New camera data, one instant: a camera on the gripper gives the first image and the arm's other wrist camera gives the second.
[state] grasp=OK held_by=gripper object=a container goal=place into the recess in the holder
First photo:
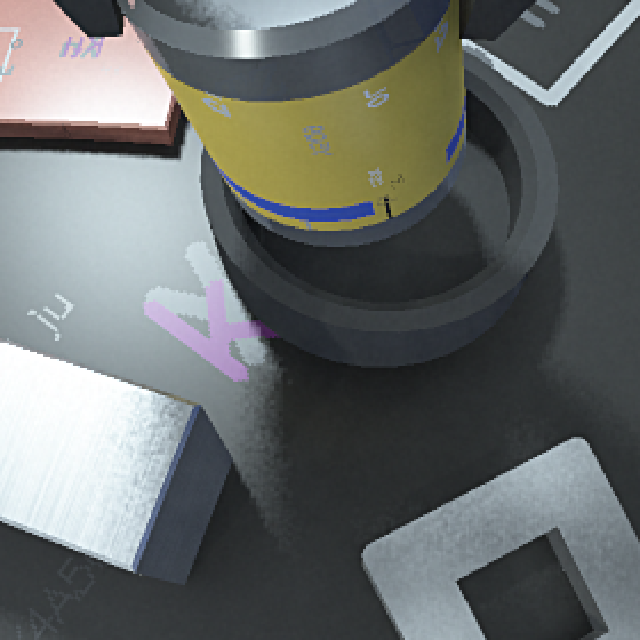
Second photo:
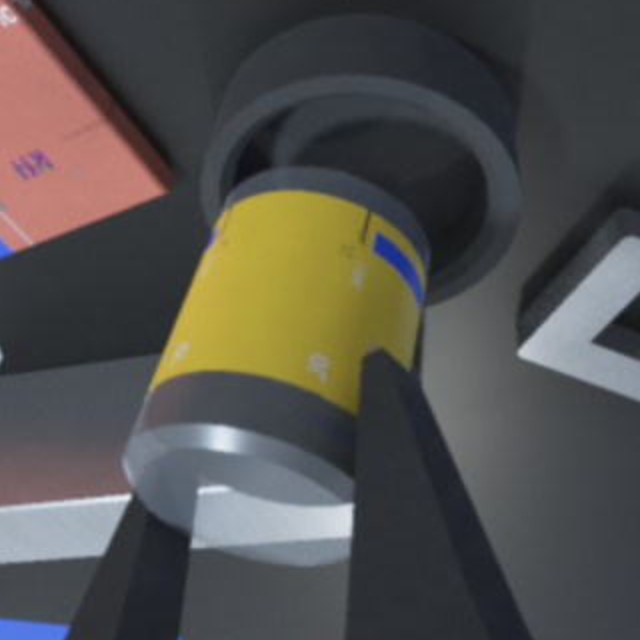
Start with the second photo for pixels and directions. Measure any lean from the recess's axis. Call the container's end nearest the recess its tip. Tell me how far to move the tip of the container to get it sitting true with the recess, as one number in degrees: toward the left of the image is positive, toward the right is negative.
7°
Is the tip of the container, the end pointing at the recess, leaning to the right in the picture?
Yes
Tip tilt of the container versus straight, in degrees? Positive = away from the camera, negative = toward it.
-6°
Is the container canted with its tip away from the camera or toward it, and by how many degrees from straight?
Tip toward the camera, 6°
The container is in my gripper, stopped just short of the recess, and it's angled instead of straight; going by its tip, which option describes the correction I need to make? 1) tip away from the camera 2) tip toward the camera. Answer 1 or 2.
1
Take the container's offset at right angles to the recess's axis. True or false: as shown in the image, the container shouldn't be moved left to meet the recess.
True
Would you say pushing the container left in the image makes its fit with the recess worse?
Yes
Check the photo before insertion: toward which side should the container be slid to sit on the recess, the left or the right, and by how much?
The right, 4.8 mm
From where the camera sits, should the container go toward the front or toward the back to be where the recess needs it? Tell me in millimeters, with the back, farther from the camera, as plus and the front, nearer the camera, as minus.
-2.9 mm
